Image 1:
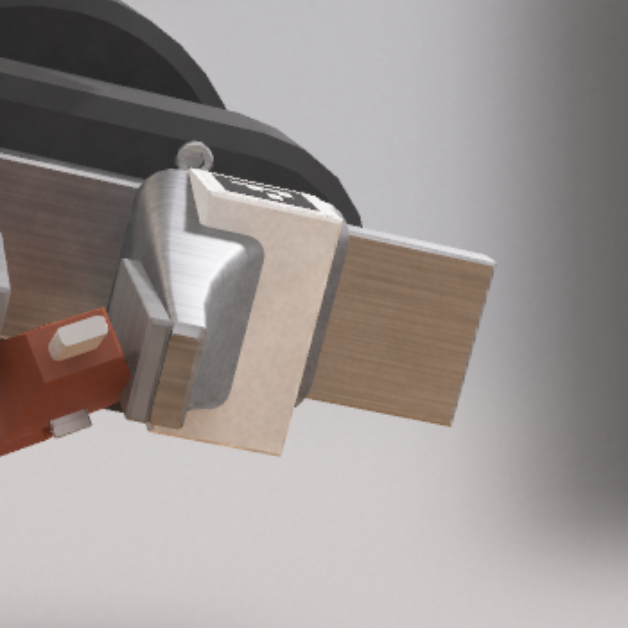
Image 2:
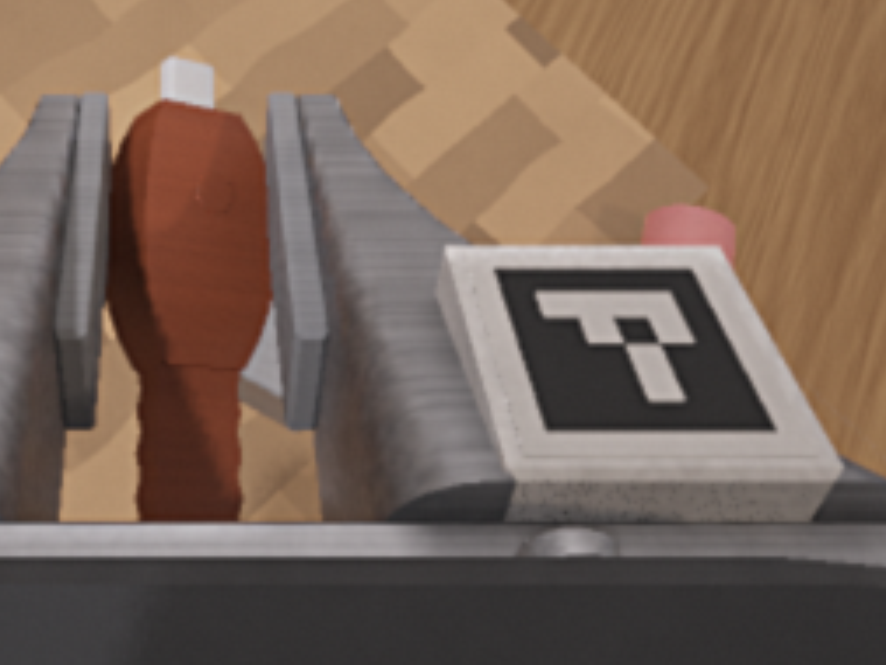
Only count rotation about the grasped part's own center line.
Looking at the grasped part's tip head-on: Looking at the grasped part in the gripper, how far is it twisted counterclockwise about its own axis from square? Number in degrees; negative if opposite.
30
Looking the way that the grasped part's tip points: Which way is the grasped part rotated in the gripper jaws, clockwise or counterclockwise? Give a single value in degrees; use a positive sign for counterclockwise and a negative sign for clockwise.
-30
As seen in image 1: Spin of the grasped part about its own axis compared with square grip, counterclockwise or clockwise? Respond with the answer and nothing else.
Counterclockwise
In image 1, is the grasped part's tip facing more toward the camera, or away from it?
Toward
